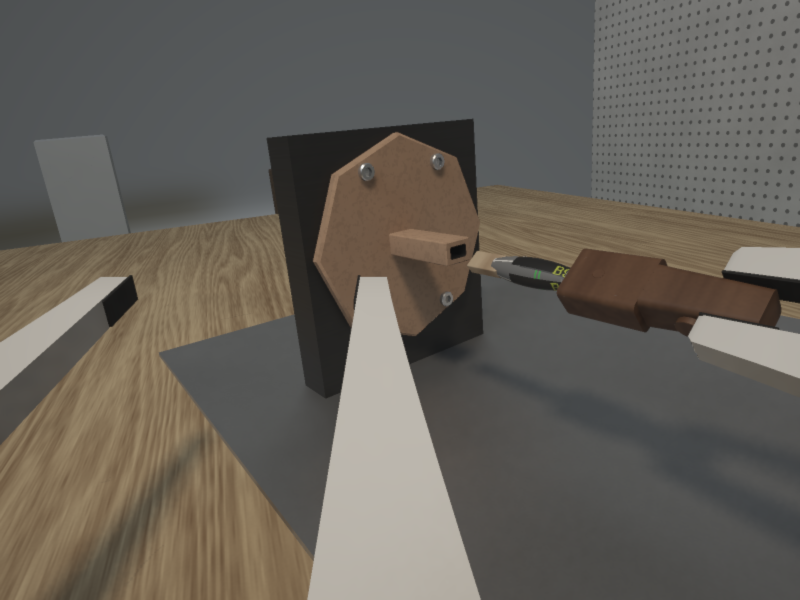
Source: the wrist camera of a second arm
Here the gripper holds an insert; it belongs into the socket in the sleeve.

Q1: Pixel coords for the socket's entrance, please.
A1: (458, 251)

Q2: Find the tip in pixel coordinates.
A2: (474, 261)

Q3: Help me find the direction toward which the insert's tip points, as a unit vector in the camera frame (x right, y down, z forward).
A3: [-0.61, -0.19, 0.77]

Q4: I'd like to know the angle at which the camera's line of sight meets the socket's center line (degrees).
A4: 44°

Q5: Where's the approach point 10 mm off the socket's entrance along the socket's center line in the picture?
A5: (479, 255)

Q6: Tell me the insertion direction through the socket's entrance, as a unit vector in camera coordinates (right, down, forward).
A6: [-0.61, -0.19, 0.77]

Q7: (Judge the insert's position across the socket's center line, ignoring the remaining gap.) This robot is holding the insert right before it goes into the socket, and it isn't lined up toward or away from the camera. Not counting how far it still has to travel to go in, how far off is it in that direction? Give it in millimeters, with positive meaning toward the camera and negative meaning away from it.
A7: +1.1 mm

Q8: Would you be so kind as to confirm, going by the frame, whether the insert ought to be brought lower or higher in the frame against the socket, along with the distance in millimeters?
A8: Higher, 2.2 mm

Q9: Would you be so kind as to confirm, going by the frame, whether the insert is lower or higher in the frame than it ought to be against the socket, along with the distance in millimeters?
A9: Lower, 2.2 mm

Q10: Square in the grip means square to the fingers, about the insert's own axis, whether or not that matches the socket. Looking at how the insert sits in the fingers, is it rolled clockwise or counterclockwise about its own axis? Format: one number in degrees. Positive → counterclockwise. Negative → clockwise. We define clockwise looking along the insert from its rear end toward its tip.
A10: 0

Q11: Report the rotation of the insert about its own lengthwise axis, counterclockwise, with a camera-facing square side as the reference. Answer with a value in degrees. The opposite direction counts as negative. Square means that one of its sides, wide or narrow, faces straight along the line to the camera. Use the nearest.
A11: -32

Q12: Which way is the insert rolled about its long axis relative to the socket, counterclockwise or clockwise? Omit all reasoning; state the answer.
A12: Counterclockwise
